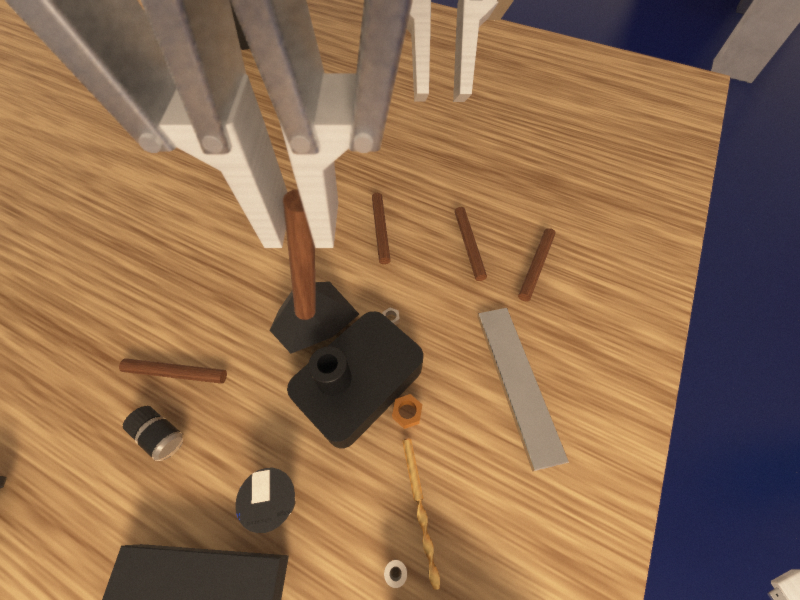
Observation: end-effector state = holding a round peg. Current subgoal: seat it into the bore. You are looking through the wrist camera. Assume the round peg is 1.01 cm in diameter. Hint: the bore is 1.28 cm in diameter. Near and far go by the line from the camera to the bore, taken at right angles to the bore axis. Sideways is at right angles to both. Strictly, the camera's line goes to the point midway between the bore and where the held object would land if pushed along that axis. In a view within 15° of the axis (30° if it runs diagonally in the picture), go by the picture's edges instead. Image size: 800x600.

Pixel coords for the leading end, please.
[305, 310]
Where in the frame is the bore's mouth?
[327, 363]
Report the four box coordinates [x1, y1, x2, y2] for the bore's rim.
[317, 354, 337, 373]
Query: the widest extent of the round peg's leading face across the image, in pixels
21 px
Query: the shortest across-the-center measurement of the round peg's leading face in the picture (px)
18 px
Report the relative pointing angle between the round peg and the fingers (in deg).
10°
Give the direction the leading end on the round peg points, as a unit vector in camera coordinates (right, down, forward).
[-0.18, 0.50, 0.85]
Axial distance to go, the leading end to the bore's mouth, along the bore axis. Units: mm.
58.9 mm
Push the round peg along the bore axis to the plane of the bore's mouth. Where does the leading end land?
[324, 355]
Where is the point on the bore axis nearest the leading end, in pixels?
[308, 320]
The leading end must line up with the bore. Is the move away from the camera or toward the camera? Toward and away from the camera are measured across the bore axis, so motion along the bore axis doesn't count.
Toward
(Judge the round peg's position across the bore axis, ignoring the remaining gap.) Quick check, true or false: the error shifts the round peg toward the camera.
False
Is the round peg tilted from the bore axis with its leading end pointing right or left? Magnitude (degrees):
Left, 9°
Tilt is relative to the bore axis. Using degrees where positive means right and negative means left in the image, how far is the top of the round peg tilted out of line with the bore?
9°
